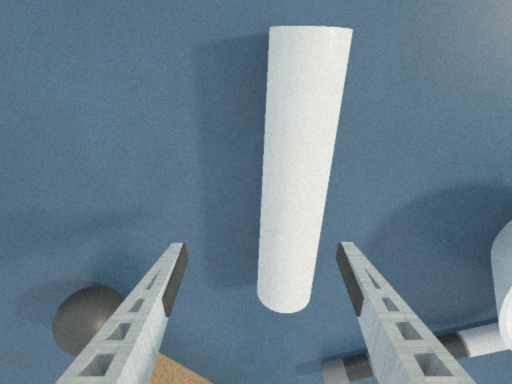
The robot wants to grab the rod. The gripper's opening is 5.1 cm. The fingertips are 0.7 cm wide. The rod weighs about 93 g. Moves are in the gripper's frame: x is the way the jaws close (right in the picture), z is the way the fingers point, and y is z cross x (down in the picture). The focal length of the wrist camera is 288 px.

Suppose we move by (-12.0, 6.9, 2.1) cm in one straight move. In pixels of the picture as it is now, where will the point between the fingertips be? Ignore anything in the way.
(32, 333)

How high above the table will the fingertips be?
4.3 cm

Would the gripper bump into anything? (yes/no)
no
